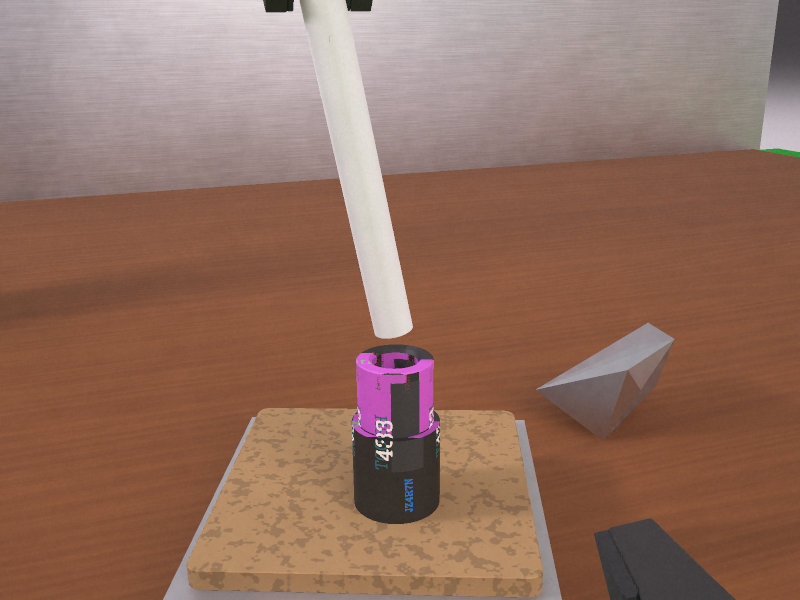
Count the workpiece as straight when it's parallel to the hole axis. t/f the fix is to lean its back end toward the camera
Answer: false
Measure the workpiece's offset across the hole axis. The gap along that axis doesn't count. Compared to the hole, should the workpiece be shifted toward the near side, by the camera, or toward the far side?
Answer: Toward the near side, 1.5 mm.
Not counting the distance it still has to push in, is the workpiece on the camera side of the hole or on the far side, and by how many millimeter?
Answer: On the far side, 1.5 mm.
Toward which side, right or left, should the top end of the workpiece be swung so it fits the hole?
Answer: right
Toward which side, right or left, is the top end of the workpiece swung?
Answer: left
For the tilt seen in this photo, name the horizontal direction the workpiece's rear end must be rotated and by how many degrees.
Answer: Right, 10°
